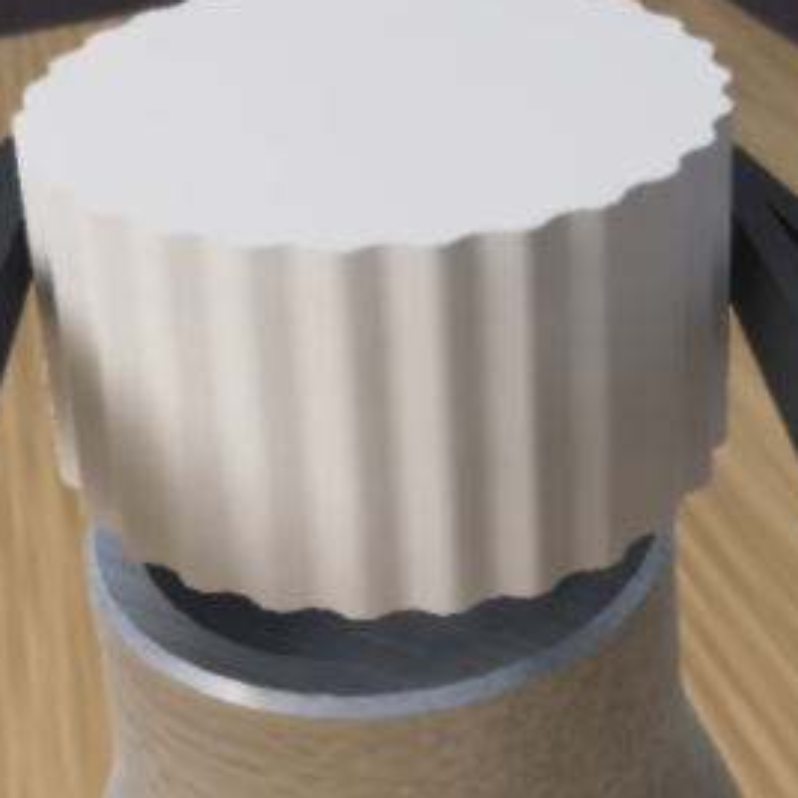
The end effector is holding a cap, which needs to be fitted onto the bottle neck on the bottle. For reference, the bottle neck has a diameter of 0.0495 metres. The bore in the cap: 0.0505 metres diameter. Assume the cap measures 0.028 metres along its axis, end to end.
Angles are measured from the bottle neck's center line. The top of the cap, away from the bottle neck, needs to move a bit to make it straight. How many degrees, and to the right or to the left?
2° to the left
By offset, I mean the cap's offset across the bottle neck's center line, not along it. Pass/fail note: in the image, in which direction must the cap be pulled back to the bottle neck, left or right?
Left
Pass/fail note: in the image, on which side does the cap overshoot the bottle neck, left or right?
Right
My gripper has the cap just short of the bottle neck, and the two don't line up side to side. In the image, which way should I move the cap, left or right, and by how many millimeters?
Left, 2 mm
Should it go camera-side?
Yes.
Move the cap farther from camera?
No
